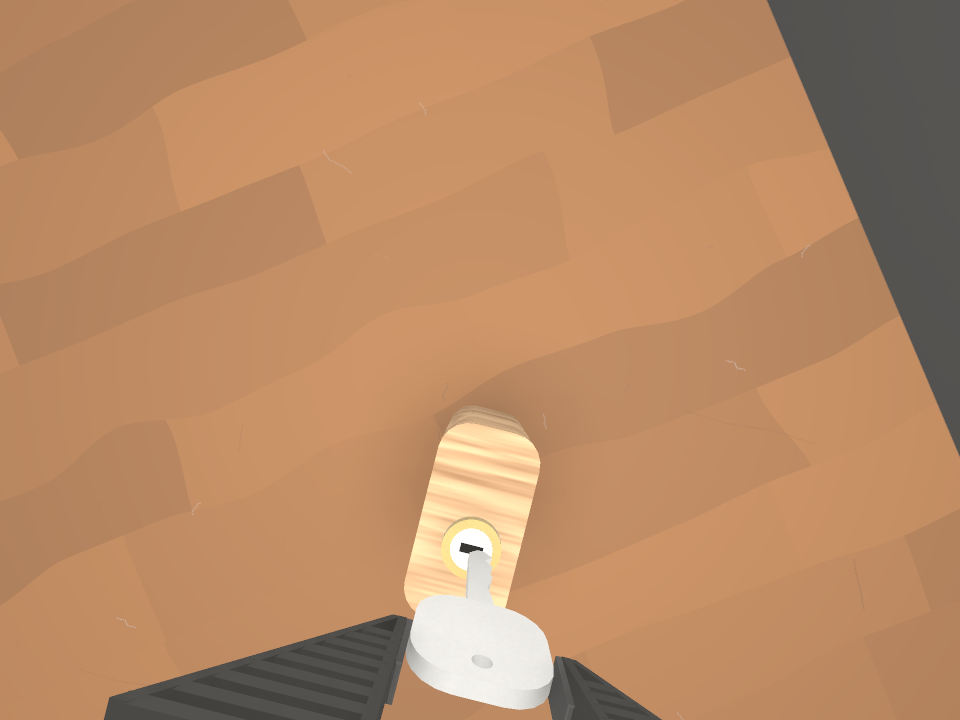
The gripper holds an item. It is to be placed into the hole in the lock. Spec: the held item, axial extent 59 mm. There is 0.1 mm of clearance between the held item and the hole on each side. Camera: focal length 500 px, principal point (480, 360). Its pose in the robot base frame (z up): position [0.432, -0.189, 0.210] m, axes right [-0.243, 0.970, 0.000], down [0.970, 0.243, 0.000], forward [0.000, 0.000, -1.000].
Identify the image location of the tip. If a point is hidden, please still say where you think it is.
(479, 555)

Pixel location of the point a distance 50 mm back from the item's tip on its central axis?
(479, 658)

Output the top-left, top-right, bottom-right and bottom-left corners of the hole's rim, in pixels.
(461, 542), (483, 547), (481, 556), (459, 551)

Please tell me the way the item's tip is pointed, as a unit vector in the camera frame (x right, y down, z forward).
[0.00, 0.00, 1.00]

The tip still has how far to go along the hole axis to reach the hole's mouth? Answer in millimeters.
3 mm

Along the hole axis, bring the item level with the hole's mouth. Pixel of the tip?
(479, 551)

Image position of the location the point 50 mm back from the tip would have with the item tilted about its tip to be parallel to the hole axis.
(479, 658)

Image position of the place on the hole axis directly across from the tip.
(471, 553)

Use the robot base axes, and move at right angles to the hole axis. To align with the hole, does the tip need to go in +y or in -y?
-y

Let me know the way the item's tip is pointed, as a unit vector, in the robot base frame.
[0.00, 0.00, -1.00]

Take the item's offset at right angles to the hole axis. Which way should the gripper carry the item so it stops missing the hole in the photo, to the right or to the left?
It should carry it to the left.

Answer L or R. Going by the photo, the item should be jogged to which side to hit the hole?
L

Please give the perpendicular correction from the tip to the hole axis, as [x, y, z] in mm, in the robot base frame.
[0.0, -2.6, 0.0]

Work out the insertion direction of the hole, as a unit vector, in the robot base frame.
[0.00, 0.00, -1.00]
